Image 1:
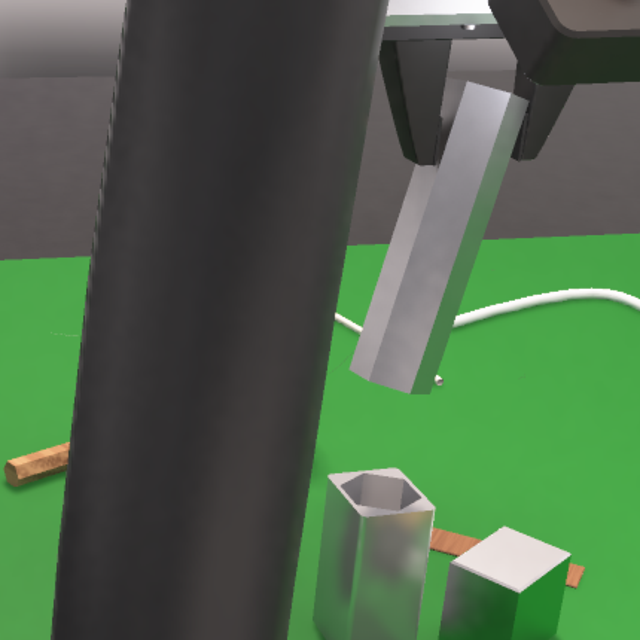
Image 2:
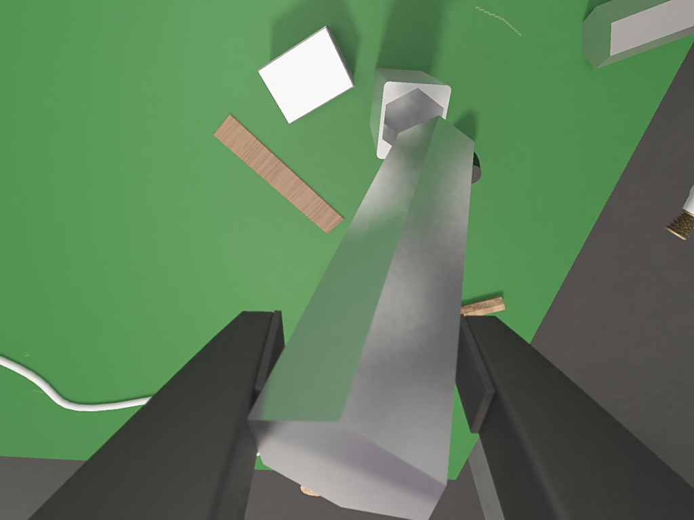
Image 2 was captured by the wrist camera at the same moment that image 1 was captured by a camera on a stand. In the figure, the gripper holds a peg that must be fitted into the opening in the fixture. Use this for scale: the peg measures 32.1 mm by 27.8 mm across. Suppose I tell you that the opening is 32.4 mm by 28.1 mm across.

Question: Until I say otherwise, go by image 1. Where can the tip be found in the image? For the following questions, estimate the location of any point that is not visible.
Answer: (389, 382)
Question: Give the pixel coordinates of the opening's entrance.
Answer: (380, 491)
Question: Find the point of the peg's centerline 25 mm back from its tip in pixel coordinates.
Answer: (409, 320)
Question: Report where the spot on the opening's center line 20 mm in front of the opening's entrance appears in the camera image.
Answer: (386, 446)
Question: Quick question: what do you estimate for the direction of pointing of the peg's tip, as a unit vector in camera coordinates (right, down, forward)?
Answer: [-0.27, 0.94, 0.20]
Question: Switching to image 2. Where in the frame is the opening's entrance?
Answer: (412, 124)
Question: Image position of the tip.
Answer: (432, 157)
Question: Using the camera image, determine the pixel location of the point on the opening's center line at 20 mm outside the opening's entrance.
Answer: (419, 134)
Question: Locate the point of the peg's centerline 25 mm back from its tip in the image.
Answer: (423, 188)
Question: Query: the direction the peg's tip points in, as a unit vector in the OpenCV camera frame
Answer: [0.29, -0.62, 0.73]
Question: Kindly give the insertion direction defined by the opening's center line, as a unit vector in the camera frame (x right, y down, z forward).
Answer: [0.00, -0.55, 0.84]
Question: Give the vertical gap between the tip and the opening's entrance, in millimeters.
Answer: 46.7 mm
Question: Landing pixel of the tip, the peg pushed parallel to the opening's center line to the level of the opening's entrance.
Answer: (413, 129)
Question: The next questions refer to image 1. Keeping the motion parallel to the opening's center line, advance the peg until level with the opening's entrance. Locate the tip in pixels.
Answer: (376, 489)
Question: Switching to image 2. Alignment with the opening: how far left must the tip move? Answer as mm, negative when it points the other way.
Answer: 0.7
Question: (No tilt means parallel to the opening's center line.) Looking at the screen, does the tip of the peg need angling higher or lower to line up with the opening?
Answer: Lower
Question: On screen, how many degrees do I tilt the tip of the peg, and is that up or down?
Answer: 7°, down
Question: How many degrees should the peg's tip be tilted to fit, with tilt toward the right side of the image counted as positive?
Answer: -17°
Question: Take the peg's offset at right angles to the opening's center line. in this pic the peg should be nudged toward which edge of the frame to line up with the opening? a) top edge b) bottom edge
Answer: a
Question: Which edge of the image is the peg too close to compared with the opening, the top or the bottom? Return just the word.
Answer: bottom
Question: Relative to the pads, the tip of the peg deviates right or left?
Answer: Right
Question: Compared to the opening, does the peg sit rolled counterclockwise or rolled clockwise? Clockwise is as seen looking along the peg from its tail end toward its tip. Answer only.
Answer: Counterclockwise
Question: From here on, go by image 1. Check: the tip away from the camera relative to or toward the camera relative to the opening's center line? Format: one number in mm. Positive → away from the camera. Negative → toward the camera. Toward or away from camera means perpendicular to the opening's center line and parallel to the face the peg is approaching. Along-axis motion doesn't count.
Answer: 1.7
